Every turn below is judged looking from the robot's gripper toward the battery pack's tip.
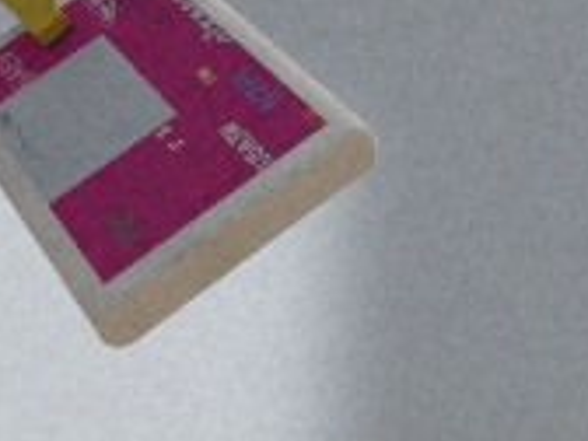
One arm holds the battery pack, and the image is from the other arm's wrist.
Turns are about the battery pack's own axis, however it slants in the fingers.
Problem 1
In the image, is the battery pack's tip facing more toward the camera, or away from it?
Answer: Toward

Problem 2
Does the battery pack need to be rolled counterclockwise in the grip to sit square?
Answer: No

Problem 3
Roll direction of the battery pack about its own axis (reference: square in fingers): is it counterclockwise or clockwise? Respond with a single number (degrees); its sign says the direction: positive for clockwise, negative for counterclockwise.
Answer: -11
